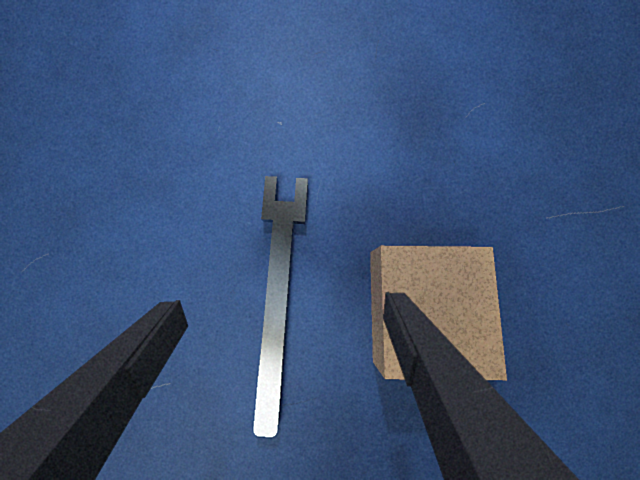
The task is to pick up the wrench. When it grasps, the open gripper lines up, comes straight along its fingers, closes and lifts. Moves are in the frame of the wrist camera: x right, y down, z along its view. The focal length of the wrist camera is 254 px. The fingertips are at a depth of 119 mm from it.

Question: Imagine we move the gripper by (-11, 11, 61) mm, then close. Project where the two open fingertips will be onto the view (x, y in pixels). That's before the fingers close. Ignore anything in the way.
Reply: (214, 303) and (346, 298)

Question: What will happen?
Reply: It's held firmly, and lifts cleanly.
